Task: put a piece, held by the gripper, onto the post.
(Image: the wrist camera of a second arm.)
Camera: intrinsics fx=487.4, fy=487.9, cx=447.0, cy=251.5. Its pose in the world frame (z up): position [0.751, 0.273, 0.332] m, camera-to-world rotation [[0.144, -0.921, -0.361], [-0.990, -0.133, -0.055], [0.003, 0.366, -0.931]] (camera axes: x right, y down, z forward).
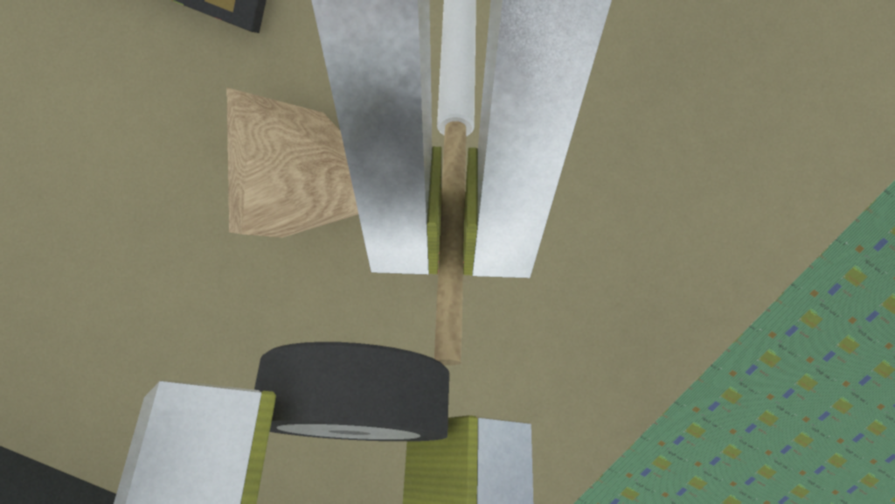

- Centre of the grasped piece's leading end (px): (357, 365)
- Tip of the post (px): (447, 362)
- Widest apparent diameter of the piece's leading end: 188 px
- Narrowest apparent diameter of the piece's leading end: 40 px
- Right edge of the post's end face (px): (461, 363)
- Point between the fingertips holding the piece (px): (355, 409)
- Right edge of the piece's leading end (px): (449, 370)
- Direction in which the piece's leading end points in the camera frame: [0.04, -0.90, 0.43]
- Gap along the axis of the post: 3.7 mm
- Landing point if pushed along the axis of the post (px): (360, 345)

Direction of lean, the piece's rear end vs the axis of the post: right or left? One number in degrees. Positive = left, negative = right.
0.3

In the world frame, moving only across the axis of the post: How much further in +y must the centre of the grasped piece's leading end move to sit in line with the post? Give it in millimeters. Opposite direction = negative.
-18.2

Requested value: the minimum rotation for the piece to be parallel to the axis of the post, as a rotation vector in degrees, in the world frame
[0, -1, 0]

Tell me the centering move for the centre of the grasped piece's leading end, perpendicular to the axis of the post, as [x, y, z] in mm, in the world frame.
[-6.9, -18.2, -8.2]

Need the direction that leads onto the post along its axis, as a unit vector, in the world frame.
[0.69, 0.06, -0.72]

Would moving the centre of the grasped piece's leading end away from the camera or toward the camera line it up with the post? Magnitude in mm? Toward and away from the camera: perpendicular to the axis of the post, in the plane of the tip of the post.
Away, 10.9 mm

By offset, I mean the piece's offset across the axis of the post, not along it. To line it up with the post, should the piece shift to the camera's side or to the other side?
the other side
